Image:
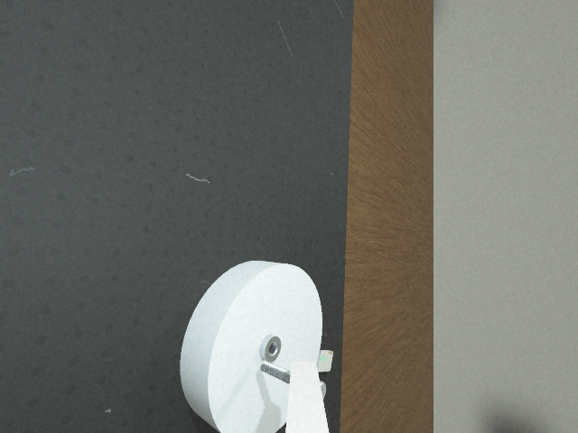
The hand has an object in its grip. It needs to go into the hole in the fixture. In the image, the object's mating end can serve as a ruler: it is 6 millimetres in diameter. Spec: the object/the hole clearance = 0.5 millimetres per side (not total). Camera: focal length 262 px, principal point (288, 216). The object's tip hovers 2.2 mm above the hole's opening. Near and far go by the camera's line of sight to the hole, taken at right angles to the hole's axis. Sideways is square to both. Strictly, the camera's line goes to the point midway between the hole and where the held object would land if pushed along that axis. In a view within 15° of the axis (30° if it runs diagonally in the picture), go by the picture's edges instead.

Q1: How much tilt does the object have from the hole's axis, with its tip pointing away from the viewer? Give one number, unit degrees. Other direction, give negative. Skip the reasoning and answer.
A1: 0
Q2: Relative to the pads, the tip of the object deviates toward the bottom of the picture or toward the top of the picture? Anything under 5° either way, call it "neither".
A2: neither
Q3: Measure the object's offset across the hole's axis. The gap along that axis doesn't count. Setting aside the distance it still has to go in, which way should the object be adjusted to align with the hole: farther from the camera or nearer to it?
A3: Farther
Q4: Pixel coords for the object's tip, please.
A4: (263, 365)
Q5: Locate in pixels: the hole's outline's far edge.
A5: (276, 350)
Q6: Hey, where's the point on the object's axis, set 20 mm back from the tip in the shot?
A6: (289, 377)
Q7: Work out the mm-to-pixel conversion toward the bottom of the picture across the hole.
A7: 1.8
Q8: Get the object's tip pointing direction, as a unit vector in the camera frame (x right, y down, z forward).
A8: [-0.78, 0.02, 0.63]
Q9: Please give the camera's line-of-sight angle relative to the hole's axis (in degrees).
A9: 52
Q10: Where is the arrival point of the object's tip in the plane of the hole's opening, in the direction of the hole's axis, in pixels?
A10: (260, 364)
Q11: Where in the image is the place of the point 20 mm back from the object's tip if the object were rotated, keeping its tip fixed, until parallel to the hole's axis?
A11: (289, 377)
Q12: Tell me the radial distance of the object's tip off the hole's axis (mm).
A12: 12
